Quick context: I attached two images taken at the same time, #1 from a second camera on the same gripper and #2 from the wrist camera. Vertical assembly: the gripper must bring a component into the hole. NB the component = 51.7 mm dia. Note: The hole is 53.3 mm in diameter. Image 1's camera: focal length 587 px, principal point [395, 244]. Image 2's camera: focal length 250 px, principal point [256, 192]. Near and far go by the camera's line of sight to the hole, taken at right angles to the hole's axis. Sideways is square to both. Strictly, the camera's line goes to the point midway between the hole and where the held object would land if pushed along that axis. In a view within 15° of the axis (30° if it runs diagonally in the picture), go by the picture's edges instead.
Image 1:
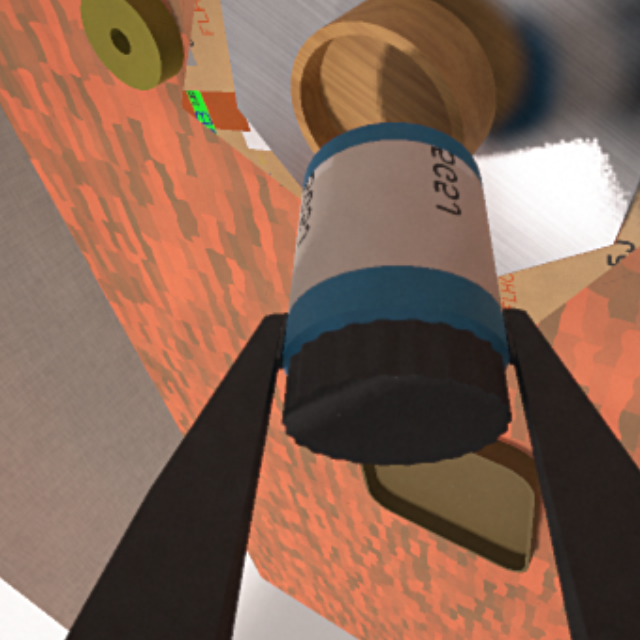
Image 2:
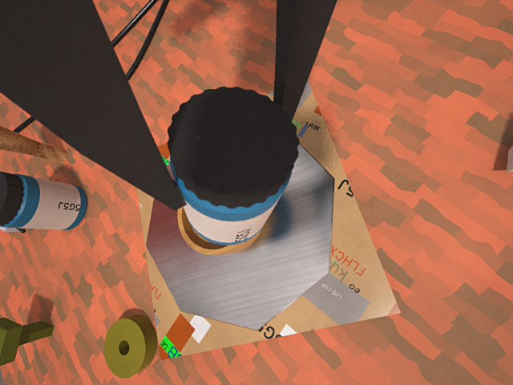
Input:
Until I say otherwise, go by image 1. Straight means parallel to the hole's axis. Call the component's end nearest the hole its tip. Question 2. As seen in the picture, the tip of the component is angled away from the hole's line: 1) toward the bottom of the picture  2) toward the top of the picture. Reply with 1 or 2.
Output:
2

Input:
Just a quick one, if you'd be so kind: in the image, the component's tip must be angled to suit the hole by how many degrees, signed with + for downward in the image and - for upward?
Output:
+28°
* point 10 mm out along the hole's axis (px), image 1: [355, 137]
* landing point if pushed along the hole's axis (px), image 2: [236, 207]
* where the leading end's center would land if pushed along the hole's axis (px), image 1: [413, 164]
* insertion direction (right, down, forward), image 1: [0.48, -0.59, 0.65]

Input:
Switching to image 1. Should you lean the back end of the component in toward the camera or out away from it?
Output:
away

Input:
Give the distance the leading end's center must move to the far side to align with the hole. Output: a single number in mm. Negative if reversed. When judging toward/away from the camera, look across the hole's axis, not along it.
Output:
0
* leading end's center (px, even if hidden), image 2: [228, 205]
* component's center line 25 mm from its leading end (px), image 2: [229, 188]
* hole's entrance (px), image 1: [372, 121]
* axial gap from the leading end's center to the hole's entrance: 13 mm
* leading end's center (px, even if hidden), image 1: [392, 187]
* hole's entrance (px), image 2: [213, 211]
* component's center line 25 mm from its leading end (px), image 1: [394, 254]
